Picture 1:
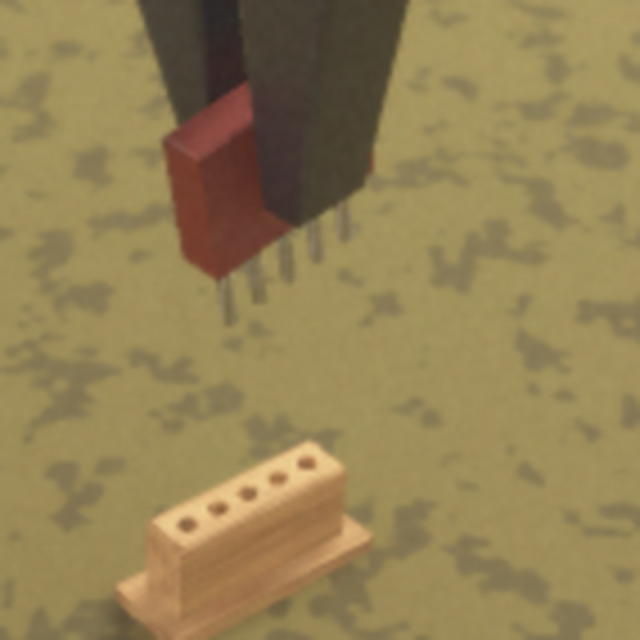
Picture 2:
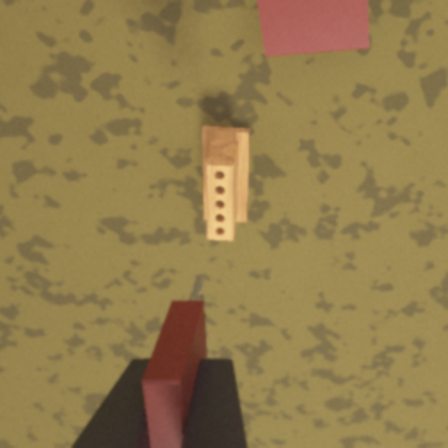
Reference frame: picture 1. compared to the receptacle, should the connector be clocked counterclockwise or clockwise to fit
clockwise

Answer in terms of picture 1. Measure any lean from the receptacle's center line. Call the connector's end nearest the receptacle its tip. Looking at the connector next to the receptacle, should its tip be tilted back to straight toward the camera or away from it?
Its tip should be tilted back toward the camera.

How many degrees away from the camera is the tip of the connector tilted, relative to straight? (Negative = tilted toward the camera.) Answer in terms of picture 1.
8°

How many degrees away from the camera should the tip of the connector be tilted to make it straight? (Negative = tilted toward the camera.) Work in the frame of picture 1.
-8°

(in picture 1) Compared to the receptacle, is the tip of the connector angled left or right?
Right.

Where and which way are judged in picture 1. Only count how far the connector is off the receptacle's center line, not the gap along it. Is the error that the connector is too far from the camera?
Yes

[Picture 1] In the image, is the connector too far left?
No

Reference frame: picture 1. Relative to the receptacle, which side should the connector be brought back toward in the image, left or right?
Left

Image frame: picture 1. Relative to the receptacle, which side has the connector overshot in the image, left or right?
Right
